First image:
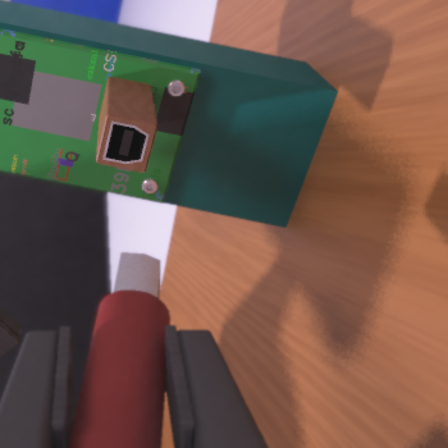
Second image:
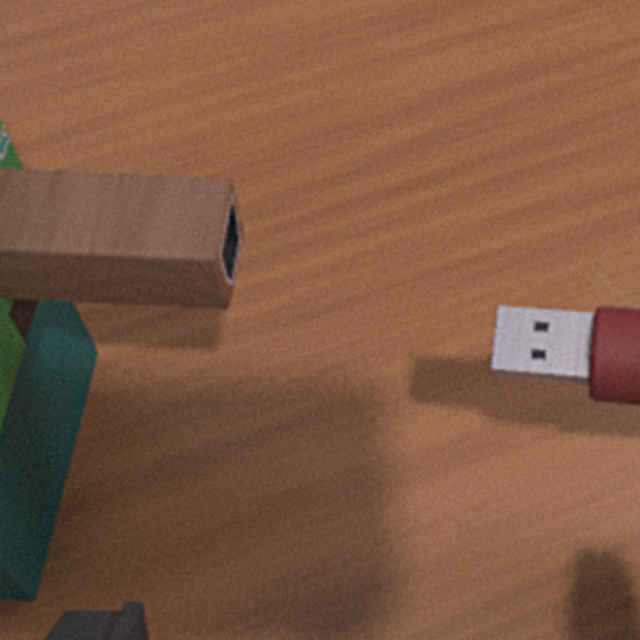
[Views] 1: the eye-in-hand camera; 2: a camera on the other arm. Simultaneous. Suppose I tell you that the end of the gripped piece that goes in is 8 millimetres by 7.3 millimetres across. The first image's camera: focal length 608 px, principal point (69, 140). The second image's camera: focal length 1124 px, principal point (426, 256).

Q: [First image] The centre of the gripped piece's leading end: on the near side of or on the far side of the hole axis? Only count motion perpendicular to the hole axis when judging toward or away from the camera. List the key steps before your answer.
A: The first image: tip at (141, 269), hole at (126, 144)
The second image: tip at (496, 345), hole at (231, 244)
Let g be the gap along the axis, d the offset away from the first image's camera, and s the offset to the right in the first image
s ≈ 1.8 mm
In the first image it looks 23.5 mm out along the axis: 0.39 g + 0.92 d - 0.01 s = 23.5
In the second image it looks 33.3 mm out along the axis: 0.98 g - 0.07 d + 0.2 s = 33.3
Solving: g = 34.4 mm, d = 11.0 mm
So: far side
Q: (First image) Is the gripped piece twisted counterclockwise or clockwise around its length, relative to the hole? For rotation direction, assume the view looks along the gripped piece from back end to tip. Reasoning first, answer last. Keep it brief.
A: Across its tip, its midline runs from (121, 268) to (160, 271)
Matched to the hole, that would run from (122, 264) to (160, 275)
So it's rolled about 13° counterclockwise
So: counterclockwise
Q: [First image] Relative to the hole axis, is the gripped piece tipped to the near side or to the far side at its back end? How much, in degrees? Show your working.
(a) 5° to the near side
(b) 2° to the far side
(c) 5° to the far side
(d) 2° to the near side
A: If it were straight, the gripped piece would be seen about 34° from end-on
It's seen about 39° from end-on
Its back end leans 39 - 34 = 5° to the far side, so its tip points to the near side
So: c
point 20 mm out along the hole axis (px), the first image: (127, 182)
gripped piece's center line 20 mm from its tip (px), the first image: (129, 349)
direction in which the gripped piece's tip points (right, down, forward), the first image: [0.20, -0.45, 0.87]
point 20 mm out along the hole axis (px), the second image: (386, 251)
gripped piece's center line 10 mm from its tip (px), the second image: (576, 351)
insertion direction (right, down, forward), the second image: [-1.00, -0.05, 0.04]
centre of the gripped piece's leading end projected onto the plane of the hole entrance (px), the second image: (223, 331)
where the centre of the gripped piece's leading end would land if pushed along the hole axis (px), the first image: (135, 186)
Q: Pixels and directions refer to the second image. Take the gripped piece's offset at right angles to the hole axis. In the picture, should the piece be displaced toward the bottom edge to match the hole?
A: No
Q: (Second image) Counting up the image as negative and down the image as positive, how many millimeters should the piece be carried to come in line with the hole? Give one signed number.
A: -11.1 mm
